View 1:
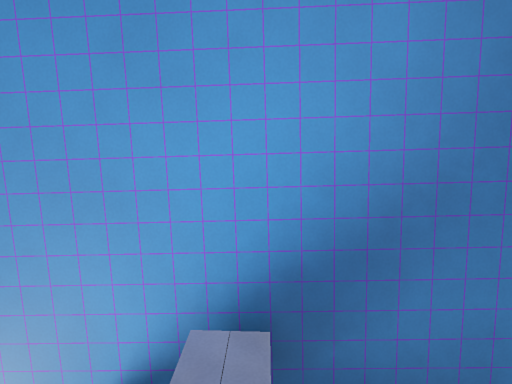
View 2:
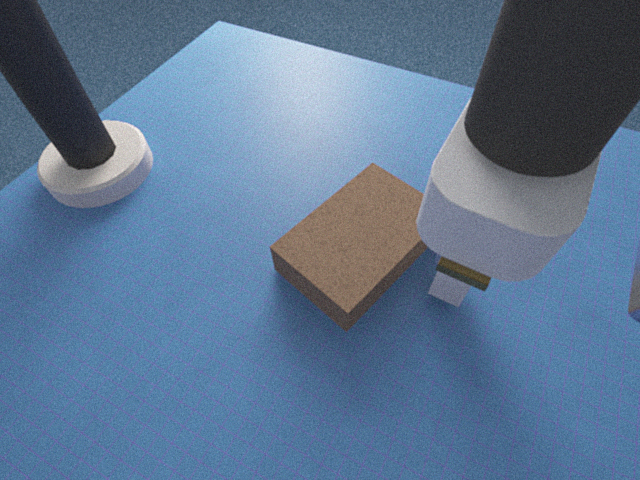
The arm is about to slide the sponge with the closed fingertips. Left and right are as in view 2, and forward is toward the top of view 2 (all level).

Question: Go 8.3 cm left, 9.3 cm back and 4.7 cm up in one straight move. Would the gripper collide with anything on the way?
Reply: No
